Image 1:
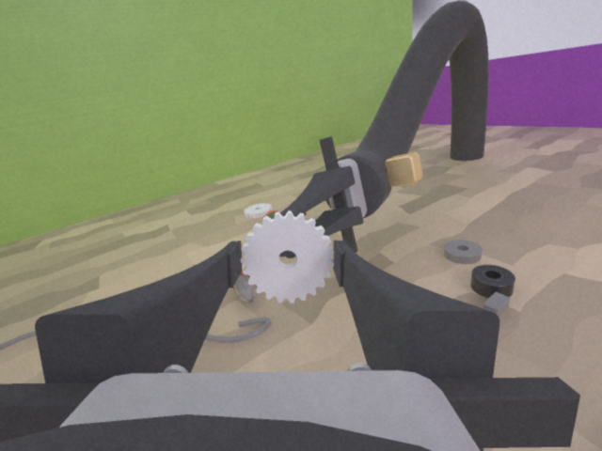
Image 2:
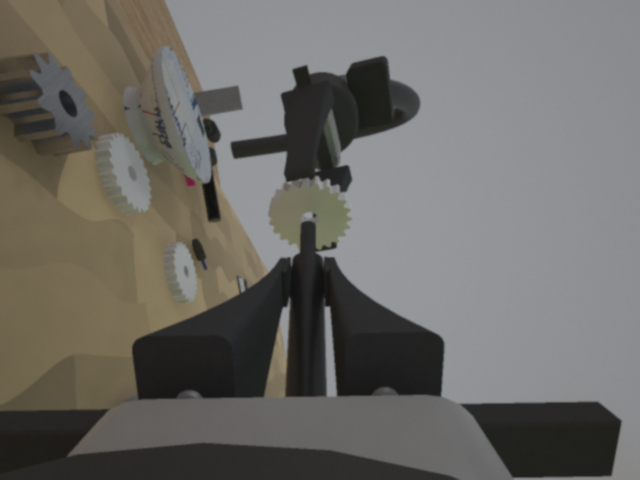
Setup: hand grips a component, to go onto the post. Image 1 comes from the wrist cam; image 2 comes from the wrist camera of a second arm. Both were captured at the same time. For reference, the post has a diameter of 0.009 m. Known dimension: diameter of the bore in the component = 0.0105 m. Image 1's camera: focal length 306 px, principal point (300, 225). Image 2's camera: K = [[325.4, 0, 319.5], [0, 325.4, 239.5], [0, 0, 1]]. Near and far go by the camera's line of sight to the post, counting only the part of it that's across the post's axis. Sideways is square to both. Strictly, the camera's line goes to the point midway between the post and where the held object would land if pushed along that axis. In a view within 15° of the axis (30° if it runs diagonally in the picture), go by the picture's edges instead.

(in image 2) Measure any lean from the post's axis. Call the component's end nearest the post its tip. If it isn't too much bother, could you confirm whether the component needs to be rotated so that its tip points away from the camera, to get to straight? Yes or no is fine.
Yes
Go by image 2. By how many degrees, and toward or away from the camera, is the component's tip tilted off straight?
9 degrees, toward the camera.
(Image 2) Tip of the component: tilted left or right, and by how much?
Left by 3°
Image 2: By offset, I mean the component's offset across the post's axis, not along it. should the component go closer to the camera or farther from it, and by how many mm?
closer to the camera, 3 mm
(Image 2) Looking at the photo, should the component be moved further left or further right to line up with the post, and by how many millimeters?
Further left, 1 mm
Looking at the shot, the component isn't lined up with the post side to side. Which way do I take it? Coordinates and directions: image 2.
Left
